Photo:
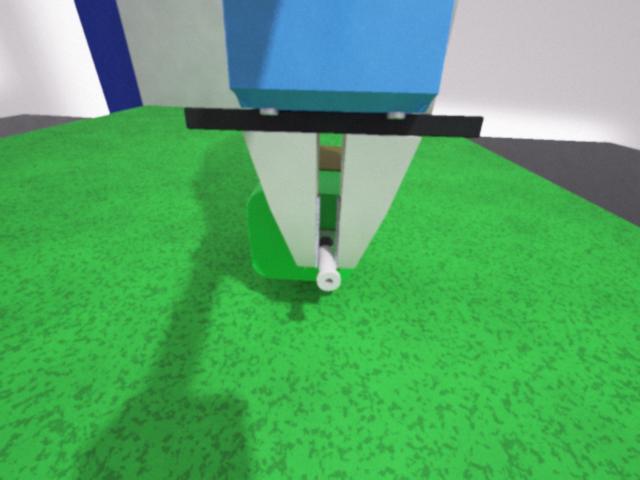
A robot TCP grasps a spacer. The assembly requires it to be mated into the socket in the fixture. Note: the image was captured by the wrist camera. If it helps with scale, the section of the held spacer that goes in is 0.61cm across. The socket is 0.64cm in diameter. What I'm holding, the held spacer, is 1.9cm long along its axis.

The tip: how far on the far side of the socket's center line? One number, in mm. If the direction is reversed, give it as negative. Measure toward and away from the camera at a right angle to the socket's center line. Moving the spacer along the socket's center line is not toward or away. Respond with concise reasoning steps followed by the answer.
Tip at (325, 251), socket at (325, 243)
Gap along the axis ≈ 6.5 mm
Pushed straight in, it lands at (325, 243)
Its miss has a component of 0.1 px to the near side
Scale that way ≈ 1.97 px/mm
Offset = 0.1 / 1.97 = 0.1 mm
Final answer: -0.1
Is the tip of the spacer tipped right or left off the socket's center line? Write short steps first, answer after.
Tip at (325, 251)
10 mm back along its center line: (327, 266)
If it were straight, that would be at (324, 266)
The difference has a component of 2.6 px right
At about 2.64 px/mm, that's 2.6 / 2.64 = 1.0 mm
Its back end leans asin(1.0 / 10) = 6° that way, so its tip points left
Final answer: Left
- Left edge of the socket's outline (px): (318, 242)
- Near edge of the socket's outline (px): (326, 236)
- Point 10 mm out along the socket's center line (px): (325, 256)
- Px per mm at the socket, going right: 2.3
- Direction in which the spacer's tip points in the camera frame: [-0.05, -0.52, 0.85]
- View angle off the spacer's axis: 34 deg
